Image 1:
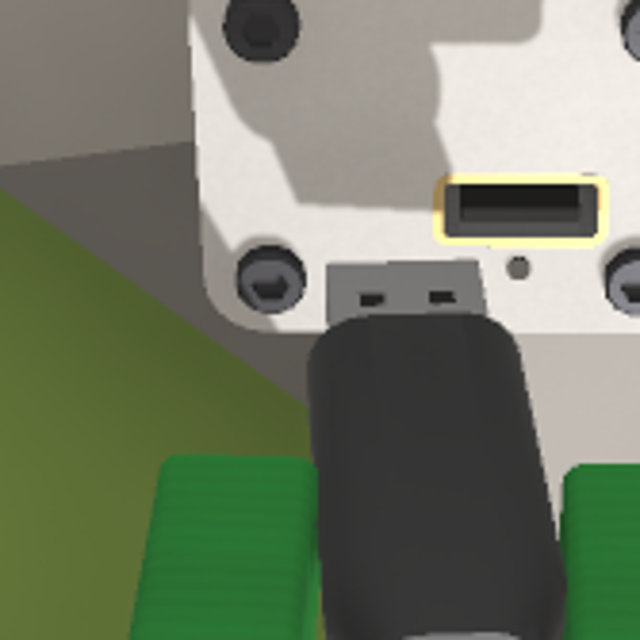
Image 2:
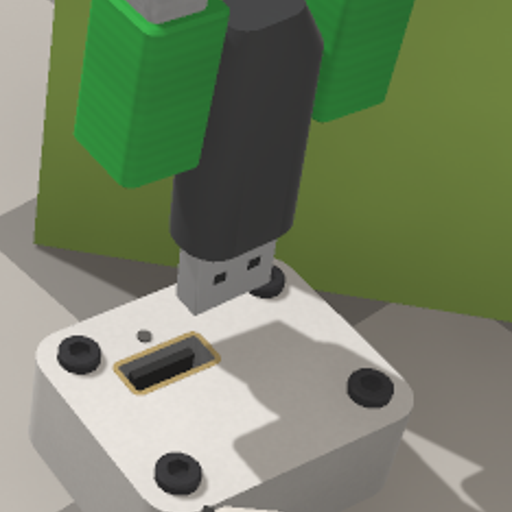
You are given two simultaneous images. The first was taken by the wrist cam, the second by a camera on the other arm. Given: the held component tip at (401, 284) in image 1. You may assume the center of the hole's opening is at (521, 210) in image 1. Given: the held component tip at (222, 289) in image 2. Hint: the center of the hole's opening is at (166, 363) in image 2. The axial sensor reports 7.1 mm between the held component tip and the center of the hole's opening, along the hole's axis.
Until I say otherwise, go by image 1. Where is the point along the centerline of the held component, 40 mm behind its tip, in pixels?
(446, 608)
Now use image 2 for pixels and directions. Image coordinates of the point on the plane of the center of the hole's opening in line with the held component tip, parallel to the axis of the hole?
(214, 326)
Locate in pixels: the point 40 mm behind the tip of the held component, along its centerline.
(254, 52)
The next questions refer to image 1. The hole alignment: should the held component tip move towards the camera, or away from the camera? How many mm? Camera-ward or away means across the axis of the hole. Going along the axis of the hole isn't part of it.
Towards, 2.0 mm
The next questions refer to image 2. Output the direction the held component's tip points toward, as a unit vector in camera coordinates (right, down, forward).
[0.07, 0.69, 0.72]
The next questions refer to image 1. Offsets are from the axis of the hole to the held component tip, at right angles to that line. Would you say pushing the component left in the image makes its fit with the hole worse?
Yes
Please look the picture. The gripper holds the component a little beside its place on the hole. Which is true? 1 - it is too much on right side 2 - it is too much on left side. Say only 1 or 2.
2
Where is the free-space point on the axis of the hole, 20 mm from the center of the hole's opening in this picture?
(532, 348)
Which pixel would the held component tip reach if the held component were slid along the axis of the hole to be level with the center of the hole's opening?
(401, 237)
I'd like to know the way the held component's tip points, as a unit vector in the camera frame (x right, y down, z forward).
[-0.08, -0.61, 0.78]
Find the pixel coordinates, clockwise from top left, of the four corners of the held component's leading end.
(324, 261), (478, 257), (477, 306), (325, 311)
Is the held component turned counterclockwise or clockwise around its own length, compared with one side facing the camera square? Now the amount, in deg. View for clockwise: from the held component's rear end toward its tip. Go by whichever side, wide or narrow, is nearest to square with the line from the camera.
Clockwise, 7°
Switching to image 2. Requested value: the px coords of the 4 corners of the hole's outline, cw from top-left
(116, 367), (194, 334), (216, 359), (138, 392)
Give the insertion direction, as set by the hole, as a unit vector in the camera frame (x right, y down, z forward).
[0.01, 0.71, 0.70]
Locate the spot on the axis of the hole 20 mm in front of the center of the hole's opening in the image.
(186, 254)
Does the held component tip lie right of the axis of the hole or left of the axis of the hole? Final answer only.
Right
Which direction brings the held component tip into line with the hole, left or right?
Left
